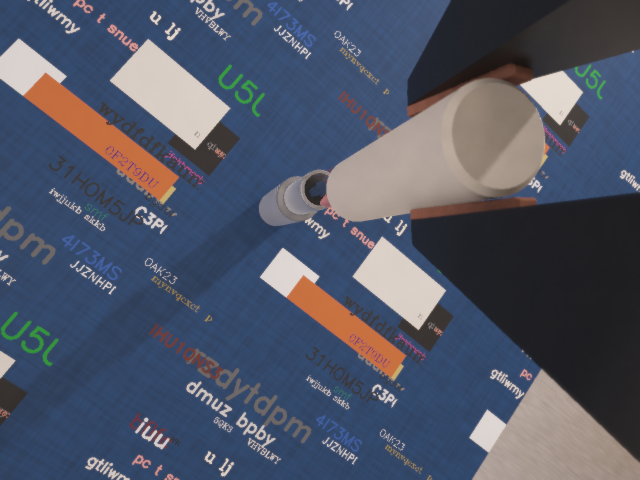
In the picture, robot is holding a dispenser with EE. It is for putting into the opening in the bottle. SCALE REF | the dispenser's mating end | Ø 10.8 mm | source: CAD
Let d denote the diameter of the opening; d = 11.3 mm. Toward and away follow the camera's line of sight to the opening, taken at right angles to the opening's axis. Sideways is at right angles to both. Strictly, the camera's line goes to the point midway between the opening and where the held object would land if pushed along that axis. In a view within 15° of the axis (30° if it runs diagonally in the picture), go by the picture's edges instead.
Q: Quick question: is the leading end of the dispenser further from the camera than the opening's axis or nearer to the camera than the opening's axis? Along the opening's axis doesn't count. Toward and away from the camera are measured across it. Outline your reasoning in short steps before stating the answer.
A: Tip at (323, 202), opening at (320, 189)
Gap along the axis ≈ 11.9 mm
Pushed straight in, it lands at (314, 205)
Its miss has a component of 11.4 px nearer to the camera
Scale that way ≈ 2.79 px/mm
Offset = 11.4 / 2.79 = 4.1 mm
So: Nearer
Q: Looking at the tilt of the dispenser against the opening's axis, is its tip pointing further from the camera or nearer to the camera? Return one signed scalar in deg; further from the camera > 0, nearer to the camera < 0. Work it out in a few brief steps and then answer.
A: Tip at (323, 202)
50 mm back along its center line: (383, 179)
If it were straight, that would be at (383, 183)
The difference has a component of 2.1 px further from the camera
At about 4.35 px/mm, that's 2.1 / 4.35 = 0.5 mm
Its tail end leans asin(0.5 / 50) = 1° that way, so its tip points nearer to the camera
So: -1
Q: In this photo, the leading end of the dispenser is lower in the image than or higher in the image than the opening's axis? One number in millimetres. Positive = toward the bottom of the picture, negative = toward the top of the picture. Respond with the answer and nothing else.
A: 4.5
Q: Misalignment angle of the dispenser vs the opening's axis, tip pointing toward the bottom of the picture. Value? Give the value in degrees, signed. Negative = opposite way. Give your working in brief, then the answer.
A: Tip at (323, 202)
50 mm back along its center line: (383, 179)
If it were straight, that would be at (383, 183)
The difference has a component of 3.3 px toward the top of the picture
At about 4.69 px/mm, that's 3.3 / 4.69 = 0.7 mm
Its tail end leans asin(0.7 / 50) = 1° that way, so its tip points toward the bottom of the picture
So: 1
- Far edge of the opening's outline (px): (334, 183)
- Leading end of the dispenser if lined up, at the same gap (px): (329, 185)
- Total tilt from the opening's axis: 1°
